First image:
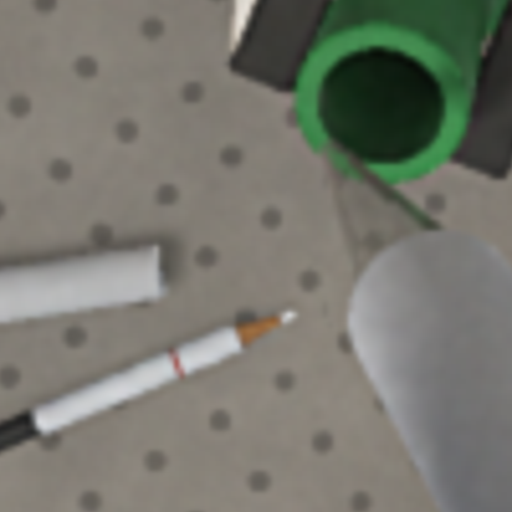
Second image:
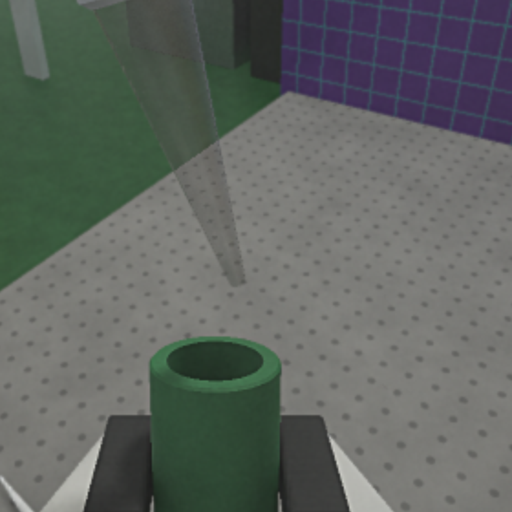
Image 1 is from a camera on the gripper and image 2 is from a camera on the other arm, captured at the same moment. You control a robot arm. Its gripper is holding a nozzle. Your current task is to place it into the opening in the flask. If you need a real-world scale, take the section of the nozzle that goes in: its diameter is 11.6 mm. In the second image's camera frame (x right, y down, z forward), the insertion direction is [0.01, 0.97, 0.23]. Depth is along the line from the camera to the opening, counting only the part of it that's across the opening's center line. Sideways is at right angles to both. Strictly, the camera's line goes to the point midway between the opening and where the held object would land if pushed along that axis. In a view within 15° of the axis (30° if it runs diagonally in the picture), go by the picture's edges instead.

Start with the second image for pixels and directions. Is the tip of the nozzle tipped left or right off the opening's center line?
Right

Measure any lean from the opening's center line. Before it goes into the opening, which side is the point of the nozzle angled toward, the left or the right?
It's angled toward the right.

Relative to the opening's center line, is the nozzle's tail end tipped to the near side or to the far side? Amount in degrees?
14° to the near side

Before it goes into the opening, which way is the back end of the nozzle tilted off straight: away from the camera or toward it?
The back end is tilted 14° toward the camera.

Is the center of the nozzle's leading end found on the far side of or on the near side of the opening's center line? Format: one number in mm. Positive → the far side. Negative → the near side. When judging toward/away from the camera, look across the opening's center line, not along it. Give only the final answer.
+2.0

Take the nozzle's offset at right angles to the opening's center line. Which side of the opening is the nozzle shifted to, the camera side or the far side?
The far side, 2.0 mm.
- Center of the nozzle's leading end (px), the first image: (330, 151)
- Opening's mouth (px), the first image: (381, 106)
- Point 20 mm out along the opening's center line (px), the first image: (354, 186)
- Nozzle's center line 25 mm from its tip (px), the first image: (386, 238)
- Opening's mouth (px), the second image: (214, 359)
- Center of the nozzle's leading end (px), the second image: (238, 282)
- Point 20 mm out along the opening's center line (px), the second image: (214, 223)
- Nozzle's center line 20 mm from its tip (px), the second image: (194, 154)
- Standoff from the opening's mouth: 11.0 mm
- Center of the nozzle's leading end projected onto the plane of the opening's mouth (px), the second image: (237, 354)
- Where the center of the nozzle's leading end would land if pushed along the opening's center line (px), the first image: (346, 109)
